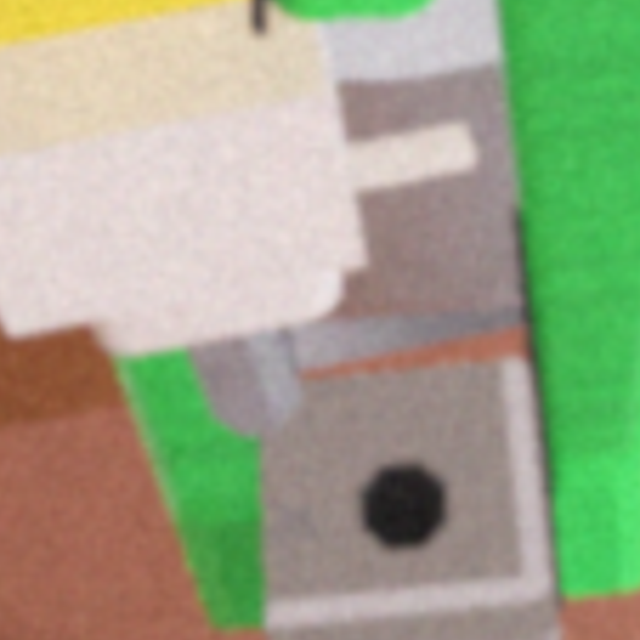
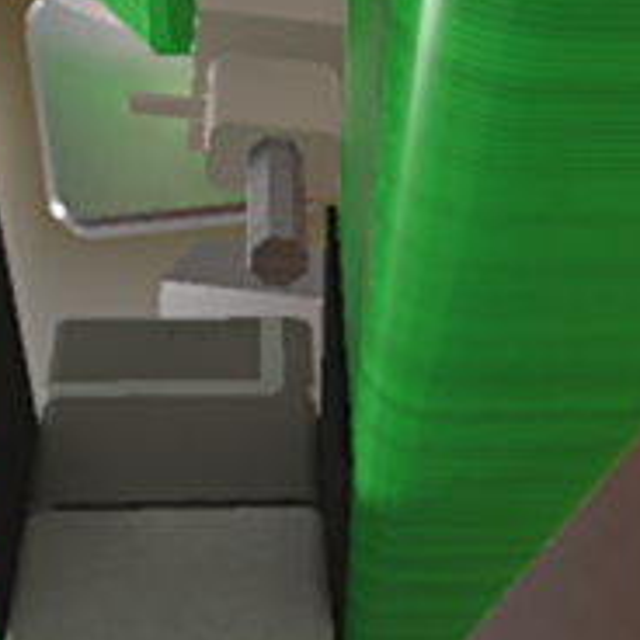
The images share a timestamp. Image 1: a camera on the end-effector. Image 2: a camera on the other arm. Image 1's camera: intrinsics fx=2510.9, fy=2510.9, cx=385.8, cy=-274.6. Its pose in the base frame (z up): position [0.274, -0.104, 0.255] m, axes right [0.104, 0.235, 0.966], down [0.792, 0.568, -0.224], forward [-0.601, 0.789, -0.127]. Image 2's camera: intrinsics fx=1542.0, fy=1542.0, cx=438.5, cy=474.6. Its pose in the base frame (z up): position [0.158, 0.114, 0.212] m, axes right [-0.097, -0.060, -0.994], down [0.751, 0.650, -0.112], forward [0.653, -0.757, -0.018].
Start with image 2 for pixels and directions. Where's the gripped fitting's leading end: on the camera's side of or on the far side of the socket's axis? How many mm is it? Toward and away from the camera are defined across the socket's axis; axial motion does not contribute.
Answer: 0.0 mm

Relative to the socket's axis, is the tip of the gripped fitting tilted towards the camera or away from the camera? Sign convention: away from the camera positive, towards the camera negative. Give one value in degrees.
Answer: -2

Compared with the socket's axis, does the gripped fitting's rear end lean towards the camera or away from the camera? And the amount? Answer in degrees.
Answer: 2 degrees away
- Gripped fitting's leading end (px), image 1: [255, 393]
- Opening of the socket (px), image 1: [403, 505]
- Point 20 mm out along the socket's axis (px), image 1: [374, 369]
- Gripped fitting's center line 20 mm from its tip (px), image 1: [200, 239]
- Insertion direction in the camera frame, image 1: [0.08, 0.60, 0.80]
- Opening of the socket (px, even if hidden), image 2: [189, 418]
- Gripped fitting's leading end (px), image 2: [278, 262]
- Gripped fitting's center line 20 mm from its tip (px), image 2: [274, 139]
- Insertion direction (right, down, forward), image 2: [0.10, 0.66, -0.74]
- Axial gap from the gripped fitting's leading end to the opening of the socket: 18.8 mm
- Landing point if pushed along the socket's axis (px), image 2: [284, 418]
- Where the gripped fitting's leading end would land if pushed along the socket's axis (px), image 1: [295, 518]

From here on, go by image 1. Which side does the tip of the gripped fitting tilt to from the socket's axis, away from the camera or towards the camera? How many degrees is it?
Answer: 2 degrees away

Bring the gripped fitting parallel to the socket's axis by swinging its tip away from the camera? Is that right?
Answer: No
